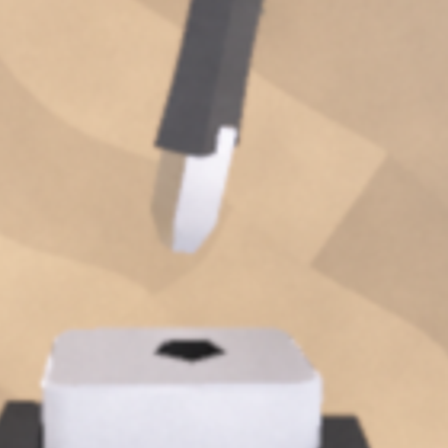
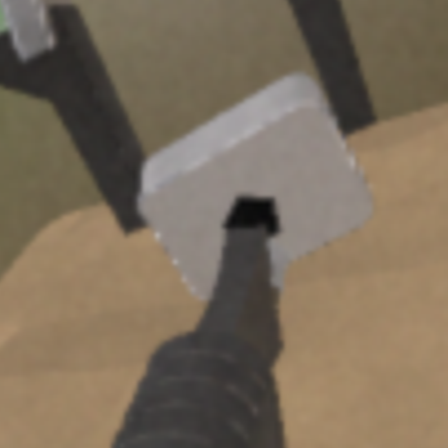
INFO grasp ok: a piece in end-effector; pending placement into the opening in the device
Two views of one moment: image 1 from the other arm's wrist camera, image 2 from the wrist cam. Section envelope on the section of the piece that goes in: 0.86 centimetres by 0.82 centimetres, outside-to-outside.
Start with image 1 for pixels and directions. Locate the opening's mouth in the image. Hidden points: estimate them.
(189, 349)
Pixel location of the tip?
(178, 247)
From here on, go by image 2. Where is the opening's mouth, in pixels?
(252, 220)
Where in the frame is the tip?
(267, 251)
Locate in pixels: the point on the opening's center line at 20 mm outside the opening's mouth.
(260, 273)
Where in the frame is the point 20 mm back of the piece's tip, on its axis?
(248, 313)
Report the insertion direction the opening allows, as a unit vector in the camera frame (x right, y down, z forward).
[0.06, -0.51, 0.86]
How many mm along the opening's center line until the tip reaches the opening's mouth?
14.0 mm
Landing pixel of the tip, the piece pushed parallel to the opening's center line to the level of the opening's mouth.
(261, 215)
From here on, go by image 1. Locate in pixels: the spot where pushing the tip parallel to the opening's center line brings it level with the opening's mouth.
(177, 349)
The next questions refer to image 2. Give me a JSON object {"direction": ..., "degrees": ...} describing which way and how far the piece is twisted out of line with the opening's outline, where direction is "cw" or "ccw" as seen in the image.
{"direction": "cw", "degrees": 20.7}
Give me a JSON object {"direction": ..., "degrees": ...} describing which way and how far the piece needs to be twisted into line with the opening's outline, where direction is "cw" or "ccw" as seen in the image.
{"direction": "ccw", "degrees": 20.7}
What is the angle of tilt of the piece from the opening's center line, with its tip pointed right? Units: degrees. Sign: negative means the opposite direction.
11.4
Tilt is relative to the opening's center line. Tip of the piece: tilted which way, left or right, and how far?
11.4° to the right
